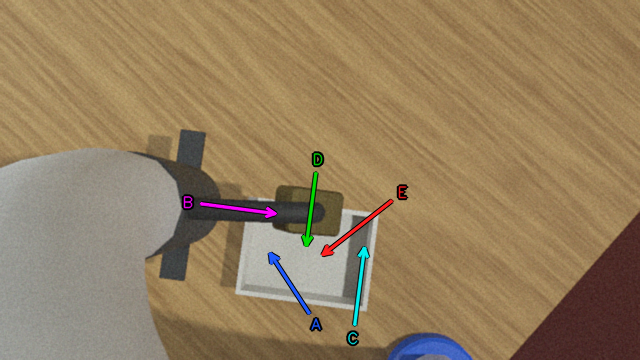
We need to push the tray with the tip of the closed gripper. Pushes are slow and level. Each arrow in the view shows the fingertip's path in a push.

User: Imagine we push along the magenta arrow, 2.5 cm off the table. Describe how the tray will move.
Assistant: It slides, and turns clockwise by about 10° (seen from above).
